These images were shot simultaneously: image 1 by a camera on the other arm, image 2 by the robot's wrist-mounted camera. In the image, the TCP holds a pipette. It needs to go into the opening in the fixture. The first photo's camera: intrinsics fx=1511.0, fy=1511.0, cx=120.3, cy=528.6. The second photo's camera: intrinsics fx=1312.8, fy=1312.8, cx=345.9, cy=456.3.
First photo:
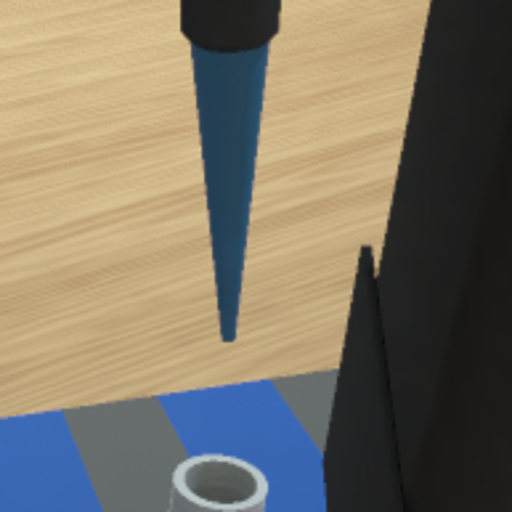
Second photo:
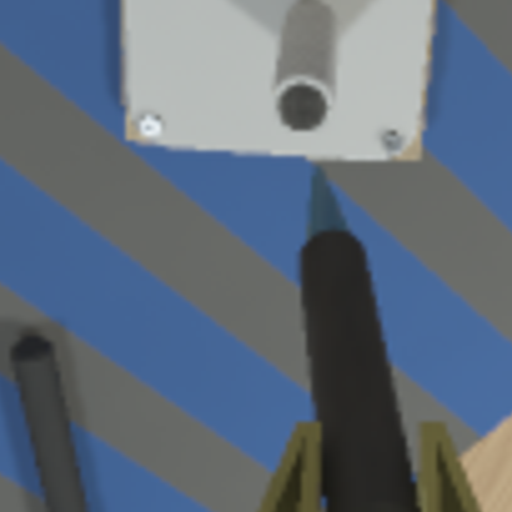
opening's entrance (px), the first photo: [220, 481]
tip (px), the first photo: [228, 338]
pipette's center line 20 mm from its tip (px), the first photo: [229, 186]
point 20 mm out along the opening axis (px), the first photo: [242, 343]
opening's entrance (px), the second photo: [302, 107]
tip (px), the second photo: [317, 169]
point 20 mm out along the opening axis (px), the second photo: [297, 156]
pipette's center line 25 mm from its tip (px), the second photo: [327, 226]
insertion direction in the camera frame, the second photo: [0.02, -0.62, 0.78]
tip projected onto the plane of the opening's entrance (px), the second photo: [321, 126]
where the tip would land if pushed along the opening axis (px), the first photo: [210, 459]

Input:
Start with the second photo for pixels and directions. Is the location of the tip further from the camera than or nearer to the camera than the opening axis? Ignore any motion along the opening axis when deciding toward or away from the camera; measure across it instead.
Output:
further

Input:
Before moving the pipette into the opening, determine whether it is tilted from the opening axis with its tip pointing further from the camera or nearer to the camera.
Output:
further

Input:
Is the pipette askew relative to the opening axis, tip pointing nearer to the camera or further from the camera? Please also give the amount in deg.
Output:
further, 6 deg

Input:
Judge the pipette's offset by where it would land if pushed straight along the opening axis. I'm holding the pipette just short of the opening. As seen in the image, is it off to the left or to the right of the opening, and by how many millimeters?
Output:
To the right, 4 mm

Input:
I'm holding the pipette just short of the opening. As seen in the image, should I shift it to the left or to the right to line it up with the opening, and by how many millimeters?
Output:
To the left, 4 mm

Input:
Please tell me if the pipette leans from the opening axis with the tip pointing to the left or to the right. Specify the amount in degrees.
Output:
left, 5 deg

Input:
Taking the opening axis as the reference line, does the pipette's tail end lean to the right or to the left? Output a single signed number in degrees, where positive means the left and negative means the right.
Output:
-5

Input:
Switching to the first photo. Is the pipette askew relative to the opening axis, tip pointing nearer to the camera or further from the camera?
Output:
further
